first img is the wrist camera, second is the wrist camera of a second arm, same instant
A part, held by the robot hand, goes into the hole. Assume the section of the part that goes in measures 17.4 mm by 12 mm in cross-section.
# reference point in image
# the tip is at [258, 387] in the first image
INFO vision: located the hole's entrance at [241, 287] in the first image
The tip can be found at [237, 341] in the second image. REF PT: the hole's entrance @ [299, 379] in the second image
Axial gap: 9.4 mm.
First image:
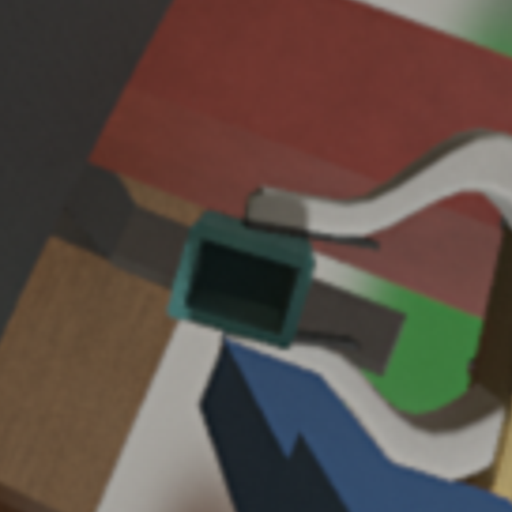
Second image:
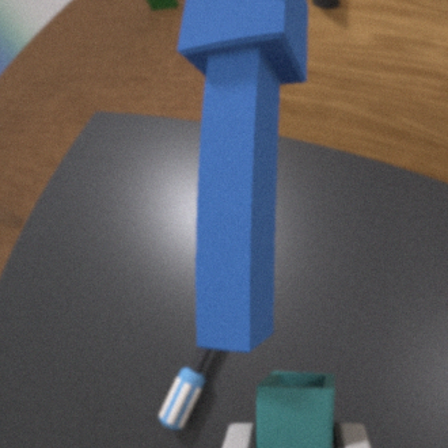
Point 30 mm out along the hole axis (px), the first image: [232, 321]
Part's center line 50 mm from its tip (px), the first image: [326, 508]
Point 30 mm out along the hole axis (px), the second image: [302, 257]
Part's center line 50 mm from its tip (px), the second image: [242, 124]
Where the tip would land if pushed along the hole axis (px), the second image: [237, 381]
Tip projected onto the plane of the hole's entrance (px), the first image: [260, 373]

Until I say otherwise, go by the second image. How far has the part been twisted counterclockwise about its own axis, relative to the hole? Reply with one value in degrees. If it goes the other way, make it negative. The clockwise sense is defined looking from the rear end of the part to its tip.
-6

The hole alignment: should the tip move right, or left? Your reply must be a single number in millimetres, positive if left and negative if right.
-14.8

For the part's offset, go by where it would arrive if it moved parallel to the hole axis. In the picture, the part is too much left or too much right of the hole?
Too much left

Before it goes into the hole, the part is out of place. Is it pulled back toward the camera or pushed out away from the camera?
Pulled back

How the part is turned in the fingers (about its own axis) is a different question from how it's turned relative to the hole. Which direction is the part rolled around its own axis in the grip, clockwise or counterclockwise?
Clockwise

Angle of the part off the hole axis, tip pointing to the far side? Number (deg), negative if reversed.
10

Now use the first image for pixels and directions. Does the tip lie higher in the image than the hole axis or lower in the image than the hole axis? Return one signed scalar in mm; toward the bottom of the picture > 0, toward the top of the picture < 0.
15.3

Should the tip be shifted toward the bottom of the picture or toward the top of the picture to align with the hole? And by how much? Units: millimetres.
Up, 15.3 mm
